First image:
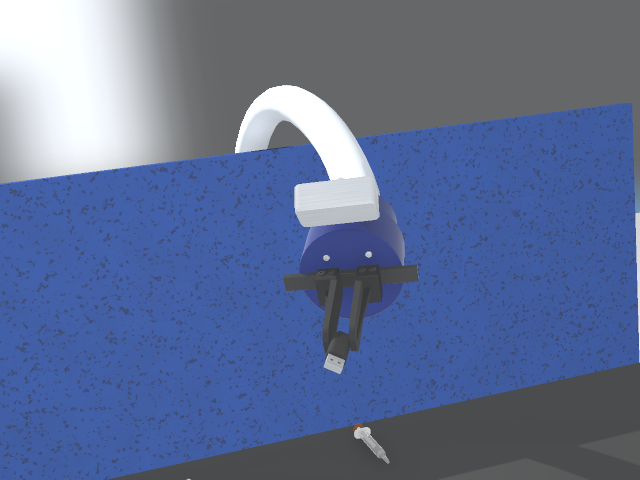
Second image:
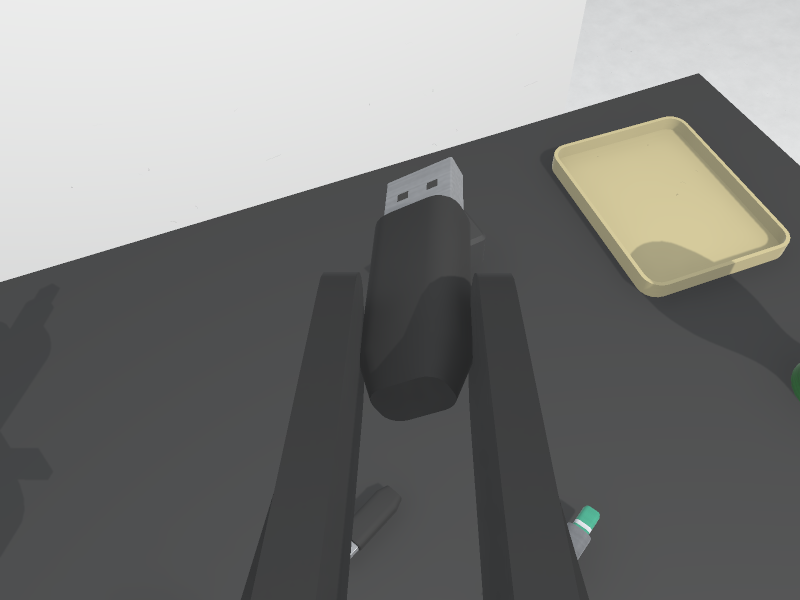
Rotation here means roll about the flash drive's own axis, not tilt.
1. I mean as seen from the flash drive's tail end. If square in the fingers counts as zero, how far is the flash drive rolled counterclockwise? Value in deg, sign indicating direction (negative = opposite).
28.5
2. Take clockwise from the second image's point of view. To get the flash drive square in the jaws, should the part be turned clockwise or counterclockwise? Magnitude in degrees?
28.5° clockwise
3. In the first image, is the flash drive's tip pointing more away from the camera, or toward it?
toward
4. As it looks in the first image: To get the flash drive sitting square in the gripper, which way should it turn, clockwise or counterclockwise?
counterclockwise
